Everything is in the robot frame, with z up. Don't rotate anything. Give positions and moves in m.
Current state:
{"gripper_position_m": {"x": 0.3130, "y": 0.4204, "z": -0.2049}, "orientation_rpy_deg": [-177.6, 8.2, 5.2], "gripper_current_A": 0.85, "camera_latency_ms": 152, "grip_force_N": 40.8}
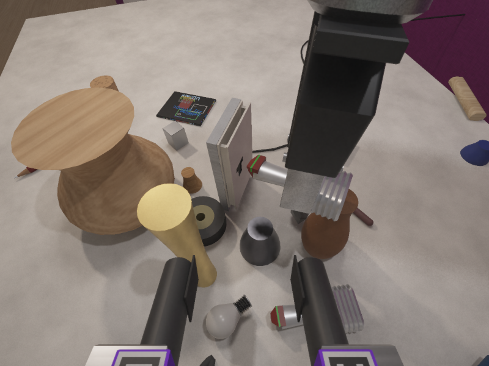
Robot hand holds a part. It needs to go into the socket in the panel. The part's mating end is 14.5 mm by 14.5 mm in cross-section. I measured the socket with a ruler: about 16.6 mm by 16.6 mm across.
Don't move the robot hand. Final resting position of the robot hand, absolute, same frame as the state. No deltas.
{"x": 0.3130, "y": 0.4204, "z": -0.2049}
